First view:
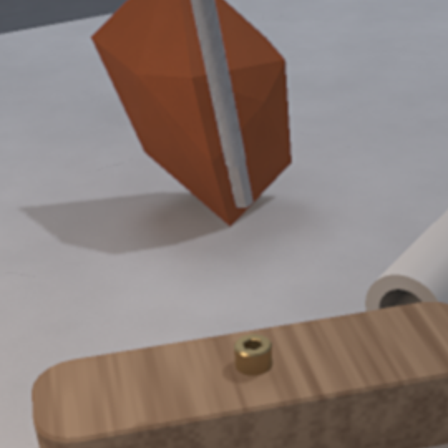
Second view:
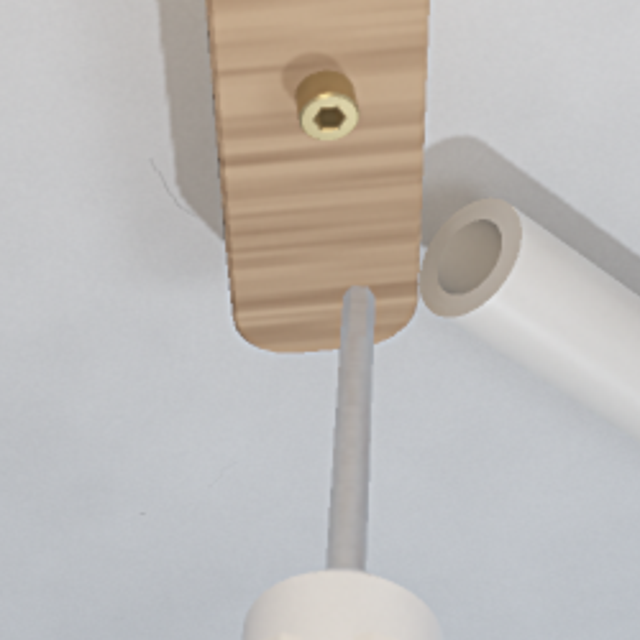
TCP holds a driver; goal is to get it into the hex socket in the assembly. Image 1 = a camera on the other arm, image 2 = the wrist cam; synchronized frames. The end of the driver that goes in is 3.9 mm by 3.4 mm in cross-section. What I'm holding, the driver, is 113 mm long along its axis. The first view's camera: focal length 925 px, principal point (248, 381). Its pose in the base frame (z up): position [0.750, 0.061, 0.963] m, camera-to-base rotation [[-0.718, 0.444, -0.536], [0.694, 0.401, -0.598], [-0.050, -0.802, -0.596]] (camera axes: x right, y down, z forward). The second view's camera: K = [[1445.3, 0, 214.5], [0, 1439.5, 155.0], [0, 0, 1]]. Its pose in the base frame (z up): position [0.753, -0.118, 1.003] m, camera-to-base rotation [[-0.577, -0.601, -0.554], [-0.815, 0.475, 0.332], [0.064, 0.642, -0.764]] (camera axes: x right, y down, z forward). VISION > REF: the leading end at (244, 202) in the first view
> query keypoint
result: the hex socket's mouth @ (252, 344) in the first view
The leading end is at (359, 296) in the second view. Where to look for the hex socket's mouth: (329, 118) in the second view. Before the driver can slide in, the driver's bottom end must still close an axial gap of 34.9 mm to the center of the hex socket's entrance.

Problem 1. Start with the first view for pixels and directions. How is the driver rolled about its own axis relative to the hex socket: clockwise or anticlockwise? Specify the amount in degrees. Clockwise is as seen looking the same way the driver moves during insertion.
2° clockwise
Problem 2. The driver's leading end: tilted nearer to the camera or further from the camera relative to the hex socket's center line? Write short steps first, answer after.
If it were straight, the driver would be seen about 64° from end-on
It's seen about 54° from end-on
Its rear end leans 64 - 54 = 10° nearer to the camera, so its leading end points further from the camera
So: further
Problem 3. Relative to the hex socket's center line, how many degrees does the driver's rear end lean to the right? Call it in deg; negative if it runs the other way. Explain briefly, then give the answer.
Leading end at (244, 202)
30 mm back along its center line: (216, 67)
If it were straight, that would be at (235, 51)
The difference has a component of 19.5 px to the left
At about 5.57 px/mm, that's 19.5 / 5.57 = 3.5 mm
Its rear end leans asin(3.5 / 30) = 7° that way, so its leading end points to the right
So: -7
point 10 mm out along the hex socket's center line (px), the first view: (250, 306)
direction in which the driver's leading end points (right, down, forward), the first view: [0.16, 0.66, 0.73]
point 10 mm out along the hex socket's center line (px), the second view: (338, 164)
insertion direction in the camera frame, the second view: [-0.06, -0.64, 0.76]
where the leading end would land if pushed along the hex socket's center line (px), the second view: (324, 118)
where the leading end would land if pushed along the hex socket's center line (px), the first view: (252, 346)
